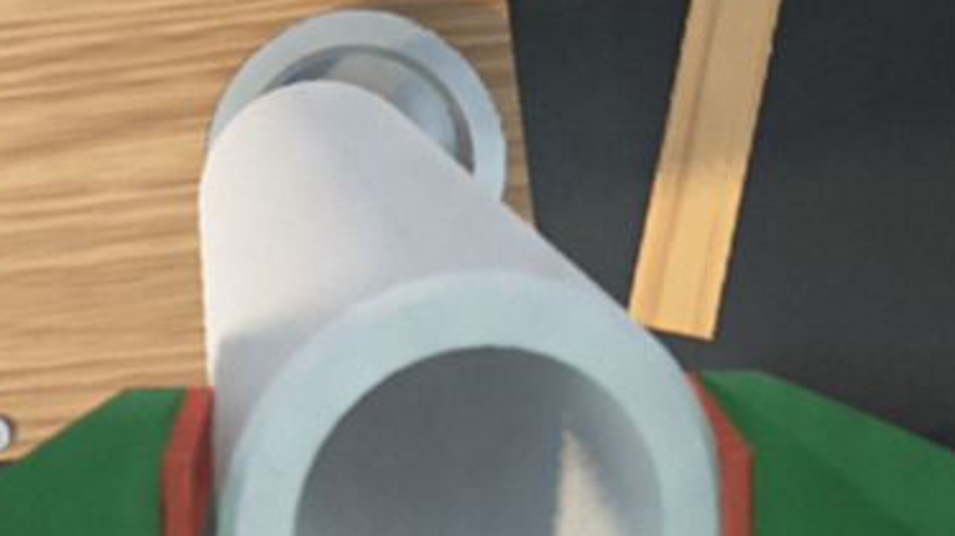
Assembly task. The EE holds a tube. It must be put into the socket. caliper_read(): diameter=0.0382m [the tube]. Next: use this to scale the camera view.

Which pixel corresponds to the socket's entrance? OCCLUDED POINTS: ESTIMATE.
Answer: [356, 162]

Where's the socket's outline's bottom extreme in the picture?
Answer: [356, 270]

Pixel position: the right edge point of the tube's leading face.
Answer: [435, 195]

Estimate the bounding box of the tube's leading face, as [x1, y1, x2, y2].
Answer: [199, 81, 435, 316]

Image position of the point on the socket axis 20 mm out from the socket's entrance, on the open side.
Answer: [356, 181]

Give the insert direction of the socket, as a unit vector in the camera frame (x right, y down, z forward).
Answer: [-0.02, 0.01, 1.00]

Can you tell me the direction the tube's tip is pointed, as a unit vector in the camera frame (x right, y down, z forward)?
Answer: [-0.14, -0.01, 0.99]

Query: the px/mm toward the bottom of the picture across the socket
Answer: 5.5

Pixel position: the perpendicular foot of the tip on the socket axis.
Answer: [357, 189]

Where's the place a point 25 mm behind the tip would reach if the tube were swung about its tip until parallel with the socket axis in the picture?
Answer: [314, 231]

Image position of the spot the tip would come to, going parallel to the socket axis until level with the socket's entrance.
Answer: [322, 170]

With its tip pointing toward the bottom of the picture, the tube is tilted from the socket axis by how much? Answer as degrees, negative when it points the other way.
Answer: -1

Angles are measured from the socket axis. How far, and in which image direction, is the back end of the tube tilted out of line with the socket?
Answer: 7° to the right

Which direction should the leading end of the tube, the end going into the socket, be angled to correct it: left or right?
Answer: right

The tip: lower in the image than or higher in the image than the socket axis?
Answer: Lower

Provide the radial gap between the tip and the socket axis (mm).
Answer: 6.3
